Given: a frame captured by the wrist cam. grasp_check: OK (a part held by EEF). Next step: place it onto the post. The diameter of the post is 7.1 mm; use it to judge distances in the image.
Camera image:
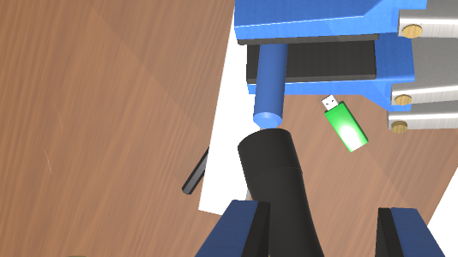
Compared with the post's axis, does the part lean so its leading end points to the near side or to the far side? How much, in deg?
Near side, 1.7°
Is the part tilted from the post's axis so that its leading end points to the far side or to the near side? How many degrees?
Near side, 1.7°
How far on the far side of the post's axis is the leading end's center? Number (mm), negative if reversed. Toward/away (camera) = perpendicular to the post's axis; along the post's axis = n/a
-19.1
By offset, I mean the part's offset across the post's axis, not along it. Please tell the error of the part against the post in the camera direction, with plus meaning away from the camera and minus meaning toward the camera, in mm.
-19.1 mm
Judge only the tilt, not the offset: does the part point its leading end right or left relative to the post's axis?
Left
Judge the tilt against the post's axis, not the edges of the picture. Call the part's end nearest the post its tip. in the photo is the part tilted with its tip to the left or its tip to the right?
left
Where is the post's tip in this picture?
(267, 123)
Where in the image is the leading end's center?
(264, 141)
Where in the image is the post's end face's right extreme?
(277, 124)
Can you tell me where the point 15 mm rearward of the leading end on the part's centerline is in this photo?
(283, 208)
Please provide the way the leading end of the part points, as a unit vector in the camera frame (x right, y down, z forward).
[-0.27, -0.87, 0.41]
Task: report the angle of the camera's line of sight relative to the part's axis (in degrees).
64.5°
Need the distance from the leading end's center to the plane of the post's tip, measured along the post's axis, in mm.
15.4 mm
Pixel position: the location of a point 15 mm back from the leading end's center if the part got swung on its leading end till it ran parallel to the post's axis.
(257, 209)
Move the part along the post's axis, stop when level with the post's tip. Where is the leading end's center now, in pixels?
(269, 78)
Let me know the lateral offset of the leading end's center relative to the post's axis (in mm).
19.1 mm
